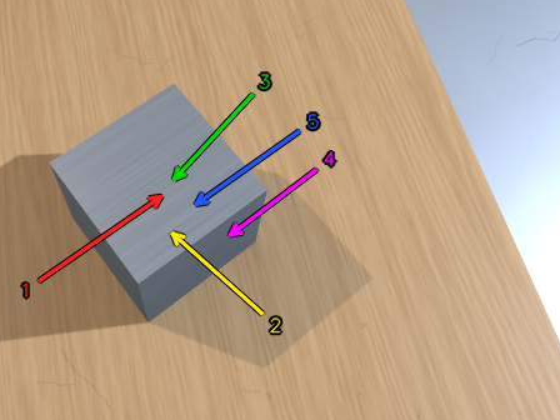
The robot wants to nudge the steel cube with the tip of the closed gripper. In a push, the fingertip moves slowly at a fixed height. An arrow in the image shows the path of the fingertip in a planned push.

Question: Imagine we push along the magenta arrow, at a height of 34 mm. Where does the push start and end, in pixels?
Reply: From [315, 170] to [230, 234]

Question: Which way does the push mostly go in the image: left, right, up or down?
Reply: left

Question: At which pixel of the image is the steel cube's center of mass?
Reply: [160, 205]

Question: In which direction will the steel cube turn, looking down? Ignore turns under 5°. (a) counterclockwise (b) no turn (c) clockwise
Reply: c
